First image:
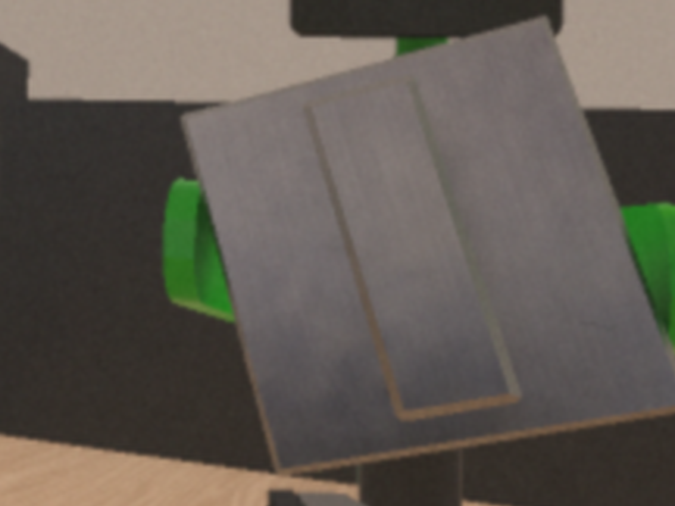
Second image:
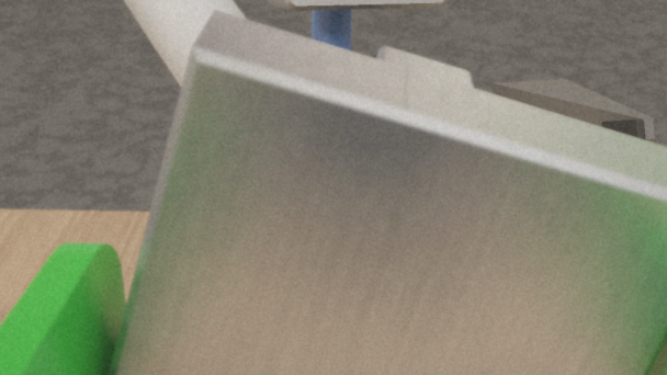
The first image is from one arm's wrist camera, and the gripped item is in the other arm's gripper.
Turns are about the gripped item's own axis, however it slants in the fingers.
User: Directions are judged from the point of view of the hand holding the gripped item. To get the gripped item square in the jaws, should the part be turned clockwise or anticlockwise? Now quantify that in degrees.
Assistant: 17 degrees anticlockwise
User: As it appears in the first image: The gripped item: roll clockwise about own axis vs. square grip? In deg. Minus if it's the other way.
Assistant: -17
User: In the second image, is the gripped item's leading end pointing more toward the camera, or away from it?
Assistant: away
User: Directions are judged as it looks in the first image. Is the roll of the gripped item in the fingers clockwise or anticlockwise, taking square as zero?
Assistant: anticlockwise
